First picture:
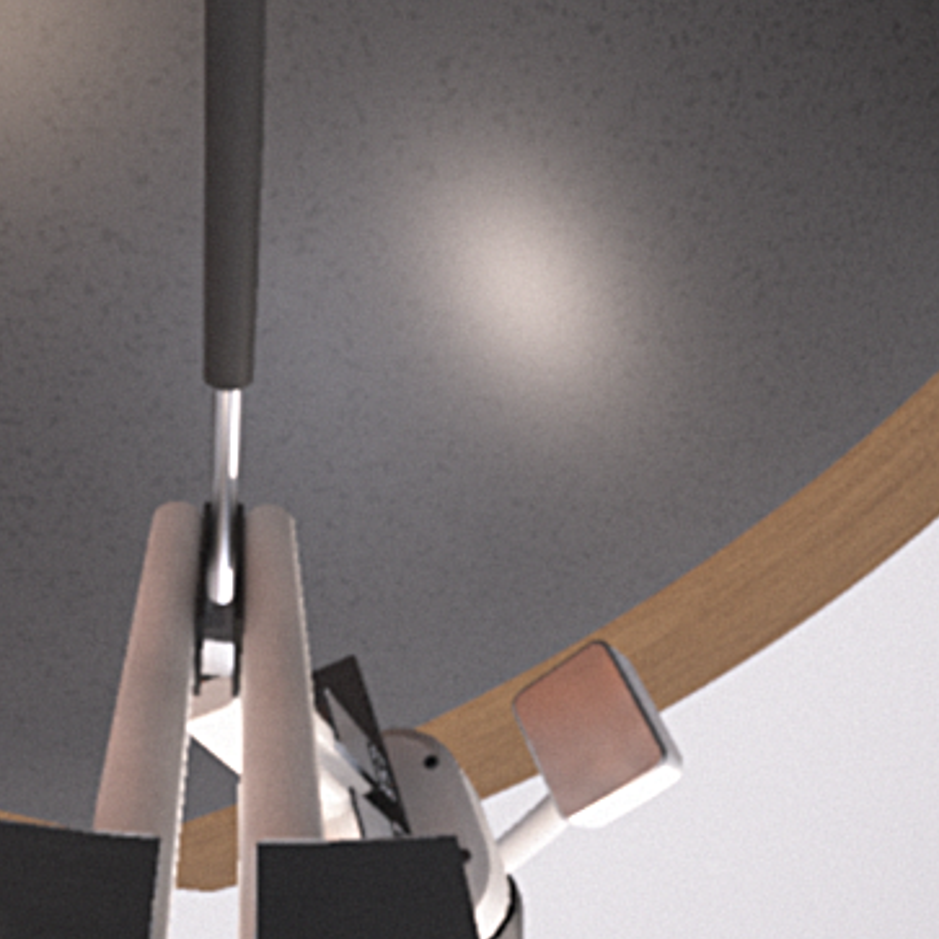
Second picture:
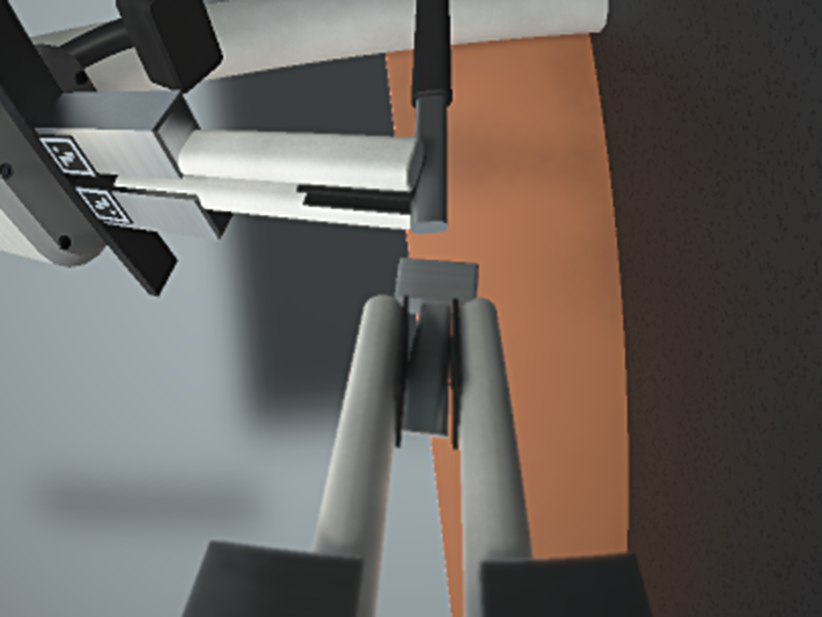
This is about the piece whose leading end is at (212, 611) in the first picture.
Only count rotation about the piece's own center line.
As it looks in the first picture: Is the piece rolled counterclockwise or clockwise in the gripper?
Clockwise
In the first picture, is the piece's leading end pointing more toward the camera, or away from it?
Toward
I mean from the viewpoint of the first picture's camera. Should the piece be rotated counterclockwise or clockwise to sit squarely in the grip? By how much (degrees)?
5 degrees counterclockwise
